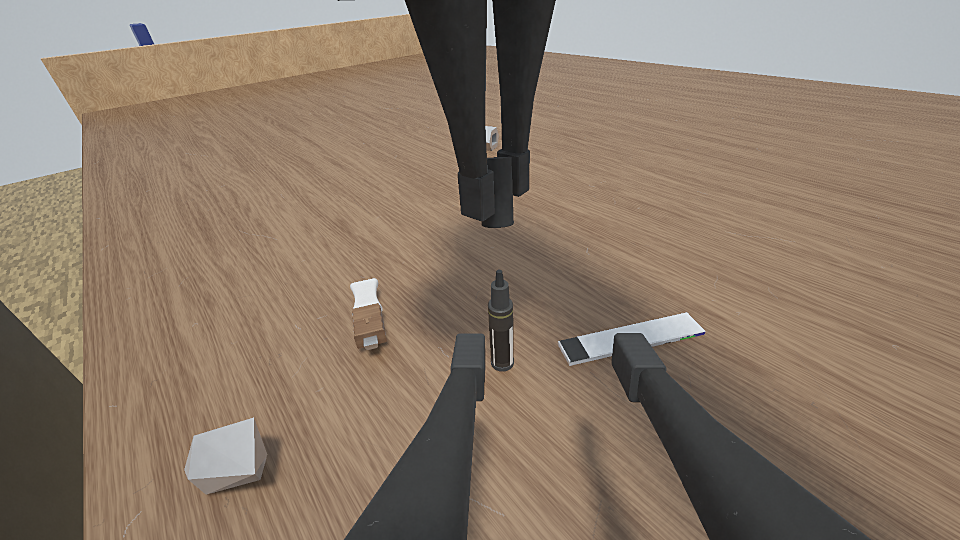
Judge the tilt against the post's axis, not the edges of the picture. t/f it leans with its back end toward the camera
false

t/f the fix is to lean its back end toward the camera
true

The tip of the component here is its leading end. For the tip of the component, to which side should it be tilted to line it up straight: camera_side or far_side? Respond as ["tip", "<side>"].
["tip", "far_side"]
